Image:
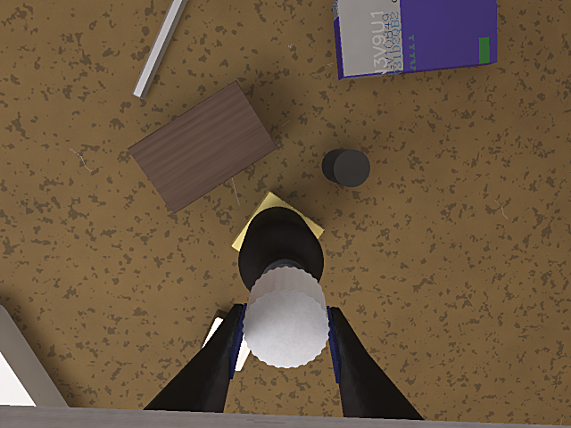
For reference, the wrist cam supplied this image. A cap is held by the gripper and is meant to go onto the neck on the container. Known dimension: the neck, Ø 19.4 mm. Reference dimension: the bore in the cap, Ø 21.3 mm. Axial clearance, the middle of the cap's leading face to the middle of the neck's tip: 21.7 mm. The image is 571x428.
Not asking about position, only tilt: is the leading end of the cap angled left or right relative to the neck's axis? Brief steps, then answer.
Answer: Leading end at [286, 302]
10 mm back along its center line: [286, 316]
If it were straight, that would be at [288, 313]
The difference has a component of 2.6 px left
At about 3.3 px/mm, that's 2.6 / 3.3 = 0.8 mm
Its back end leans asin(0.8 / 10) = 5° that way, so its leading end points right
Answer: right
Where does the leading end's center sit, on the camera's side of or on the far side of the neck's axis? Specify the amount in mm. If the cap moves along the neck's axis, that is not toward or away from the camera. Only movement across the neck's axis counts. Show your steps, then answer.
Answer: Leading end at [286, 302], neck at [284, 284]
Gap along the axis ≈ 21.7 mm
Pushed straight on, it lands at [284, 283]
Its miss has a component of 0.9 px towards the camera
Scale that way ≈ 2.54 px/mm
Offset = 0.9 / 2.54 = 0.4 mm
Answer: 0.4 mm to the camera's side
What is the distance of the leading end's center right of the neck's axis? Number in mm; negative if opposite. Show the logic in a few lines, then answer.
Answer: Leading end at [286, 302], neck at [284, 284]
Gap along the axis ≈ 21.7 mm
Pushed straight on, it lands at [284, 283]
Its miss has a component of 0.1 px right
Scale that way ≈ 2.61 px/mm
Offset = 0.1 / 2.61 = 0.0 mm
Answer: 0.0
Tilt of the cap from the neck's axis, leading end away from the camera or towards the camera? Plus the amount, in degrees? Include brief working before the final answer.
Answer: Leading end at [286, 302]
10 mm back along its center line: [286, 316]
If it were straight, that would be at [288, 313]
The difference has a component of 3.3 px away from the camera
At about 3.18 px/mm, that's 3.3 / 3.18 = 1.0 mm
Its back end leans asin(1.0 / 10) = 6° that way, so its leading end points towards the camera
Answer: 6 degrees towards
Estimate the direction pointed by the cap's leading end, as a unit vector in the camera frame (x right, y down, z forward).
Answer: [0.02, -0.22, 0.97]
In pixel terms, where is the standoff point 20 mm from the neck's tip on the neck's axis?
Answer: [286, 301]
